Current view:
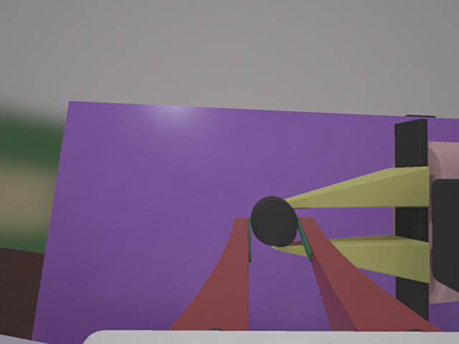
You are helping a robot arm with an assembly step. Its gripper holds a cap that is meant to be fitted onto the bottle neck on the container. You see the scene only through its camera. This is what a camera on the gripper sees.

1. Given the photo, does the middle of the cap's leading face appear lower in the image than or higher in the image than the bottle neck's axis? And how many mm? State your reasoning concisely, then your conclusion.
Leading end at [272, 217], bottle neck at [280, 230]
Gap along the axis ≈ 0.8 mm
Pushed straight on, it lands at [272, 216]
Its miss has a component of 13.9 px up in the image
Scale that way ≈ 1.99 px/mm
Offset = 13.9 / 1.99 = 7.0 mm
=> higher, 7.0 mm

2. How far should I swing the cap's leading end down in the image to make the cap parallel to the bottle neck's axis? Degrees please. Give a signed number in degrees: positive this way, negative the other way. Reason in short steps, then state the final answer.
Leading end at [272, 217]
10 mm back along its center line: [273, 220]
If it were straight, that would be at [273, 219]
The difference has a component of 1.4 px down in the image
At about 2.12 px/mm, that's 1.4 / 2.12 = 0.7 mm
Its tail end leans asin(0.7 / 10) = 4° that way, so its leading end points up in the image
=> +4

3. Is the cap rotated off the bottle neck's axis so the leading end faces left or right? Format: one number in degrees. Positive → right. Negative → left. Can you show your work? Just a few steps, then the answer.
Leading end at [272, 217]
10 mm back along its center line: [273, 220]
If it were straight, that would be at [273, 219]
The difference has a component of 0.3 px left
At about 2.12 px/mm, that's 0.3 / 2.12 = 0.1 mm
Its tail end leans asin(0.1 / 10) = 1° that way, so its leading end points right
=> +1
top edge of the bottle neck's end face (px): [280, 214]
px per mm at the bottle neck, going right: 2.0
